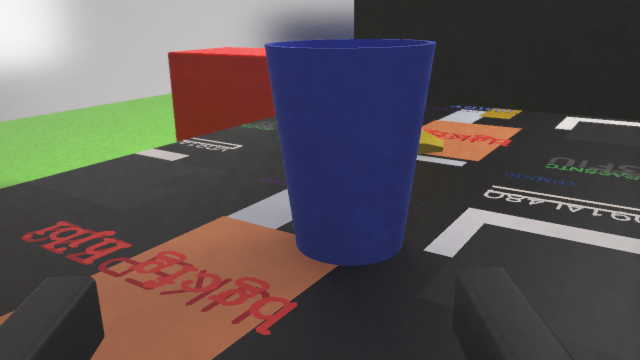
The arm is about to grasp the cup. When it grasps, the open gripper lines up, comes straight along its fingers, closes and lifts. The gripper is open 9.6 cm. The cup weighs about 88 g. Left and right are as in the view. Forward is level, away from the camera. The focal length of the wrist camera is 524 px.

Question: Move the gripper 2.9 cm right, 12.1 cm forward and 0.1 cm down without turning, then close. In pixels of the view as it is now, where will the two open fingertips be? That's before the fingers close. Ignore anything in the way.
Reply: (258, 177) and (452, 173)

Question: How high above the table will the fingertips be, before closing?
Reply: 4.9 cm

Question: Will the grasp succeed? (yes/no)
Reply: no

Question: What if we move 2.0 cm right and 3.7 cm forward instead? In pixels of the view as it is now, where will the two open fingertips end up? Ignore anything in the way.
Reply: (204, 248) and (486, 242)

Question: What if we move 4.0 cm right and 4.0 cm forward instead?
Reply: (264, 243) and (541, 237)

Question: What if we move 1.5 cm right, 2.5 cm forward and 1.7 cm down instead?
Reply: (183, 312) and (475, 305)

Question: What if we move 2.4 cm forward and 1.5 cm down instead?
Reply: (137, 309) and (432, 302)

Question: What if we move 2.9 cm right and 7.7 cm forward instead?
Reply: (247, 206) and (479, 201)

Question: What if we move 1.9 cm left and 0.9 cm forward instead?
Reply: (50, 291) and (381, 283)
